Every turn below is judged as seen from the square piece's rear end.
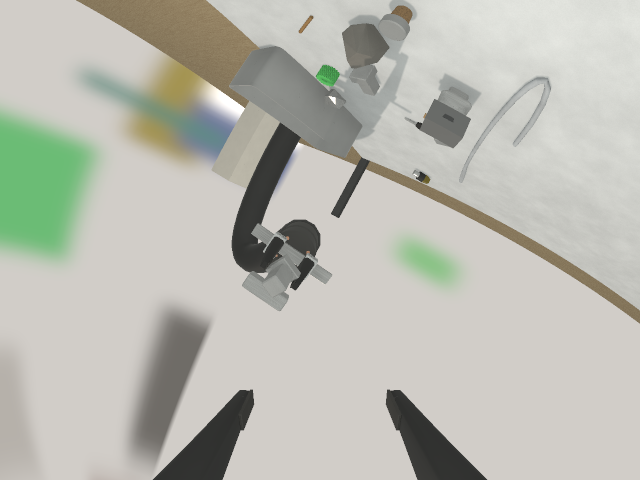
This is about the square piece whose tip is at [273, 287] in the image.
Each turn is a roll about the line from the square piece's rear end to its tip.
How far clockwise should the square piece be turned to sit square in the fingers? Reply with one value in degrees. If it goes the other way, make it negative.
22
